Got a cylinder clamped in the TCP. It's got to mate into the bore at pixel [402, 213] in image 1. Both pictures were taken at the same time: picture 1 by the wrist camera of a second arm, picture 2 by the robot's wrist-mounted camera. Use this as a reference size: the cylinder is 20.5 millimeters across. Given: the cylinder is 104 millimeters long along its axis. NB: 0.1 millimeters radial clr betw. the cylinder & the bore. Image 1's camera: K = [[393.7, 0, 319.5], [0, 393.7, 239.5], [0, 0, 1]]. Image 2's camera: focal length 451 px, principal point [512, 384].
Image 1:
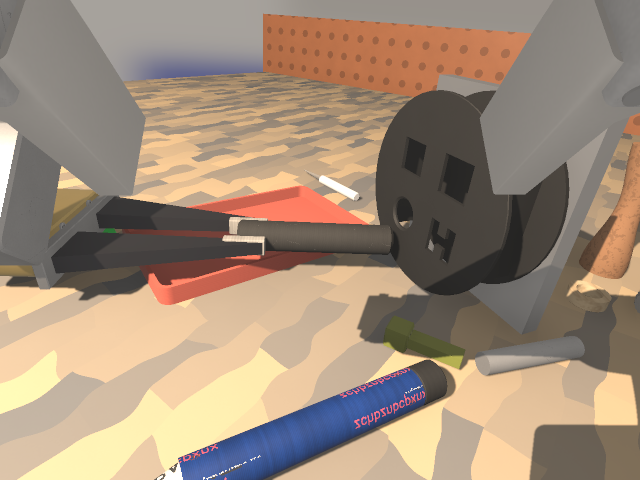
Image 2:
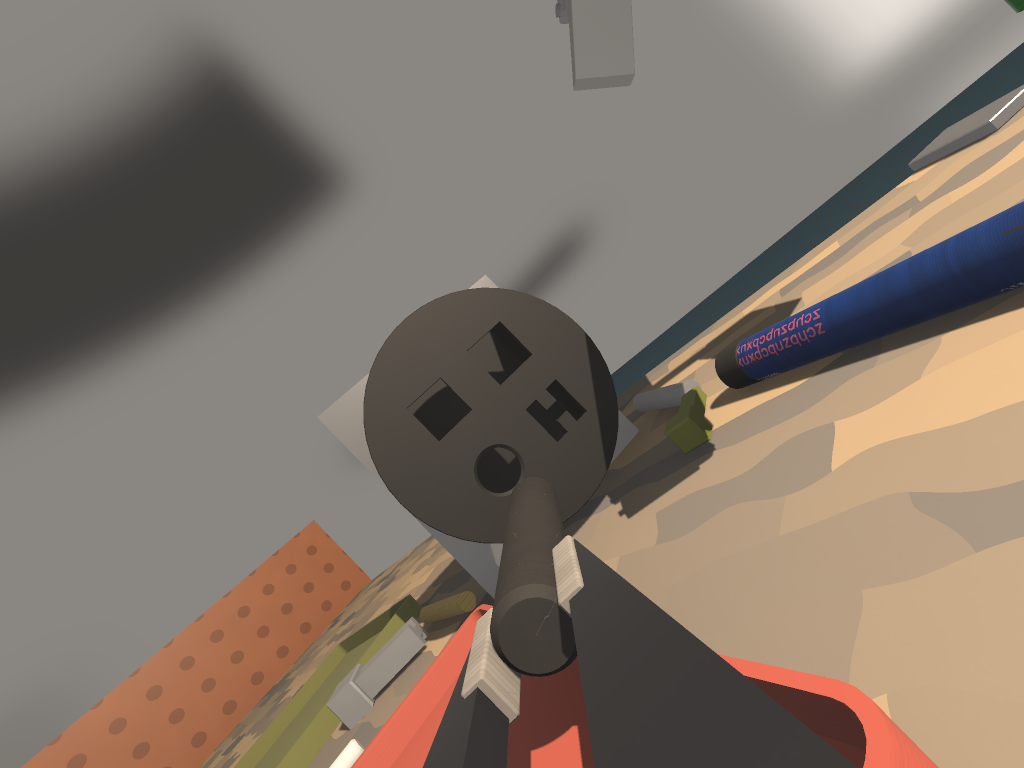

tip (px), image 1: [390, 240]
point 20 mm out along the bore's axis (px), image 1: [376, 217]
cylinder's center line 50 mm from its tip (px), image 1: [318, 237]
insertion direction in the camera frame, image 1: [0.92, -0.13, 0.37]
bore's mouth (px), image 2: [499, 470]
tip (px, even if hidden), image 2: [533, 498]
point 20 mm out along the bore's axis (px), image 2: [508, 468]
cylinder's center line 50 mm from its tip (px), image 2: [534, 541]
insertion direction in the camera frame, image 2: [-0.20, 0.22, 0.95]
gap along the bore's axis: 6.7 mm
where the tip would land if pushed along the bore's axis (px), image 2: [530, 498]
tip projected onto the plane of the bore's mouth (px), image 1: [398, 238]

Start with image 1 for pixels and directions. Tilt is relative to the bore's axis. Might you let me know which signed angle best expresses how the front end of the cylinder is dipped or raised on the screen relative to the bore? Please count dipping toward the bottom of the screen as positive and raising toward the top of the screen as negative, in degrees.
+10°

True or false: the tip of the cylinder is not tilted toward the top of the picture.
True

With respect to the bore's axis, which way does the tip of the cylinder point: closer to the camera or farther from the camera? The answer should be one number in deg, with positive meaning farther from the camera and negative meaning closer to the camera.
-17

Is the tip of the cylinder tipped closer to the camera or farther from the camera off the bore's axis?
closer

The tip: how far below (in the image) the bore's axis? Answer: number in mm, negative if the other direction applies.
16.7

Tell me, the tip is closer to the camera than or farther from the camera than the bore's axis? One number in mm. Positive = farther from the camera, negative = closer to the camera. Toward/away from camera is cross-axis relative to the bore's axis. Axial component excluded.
9.1
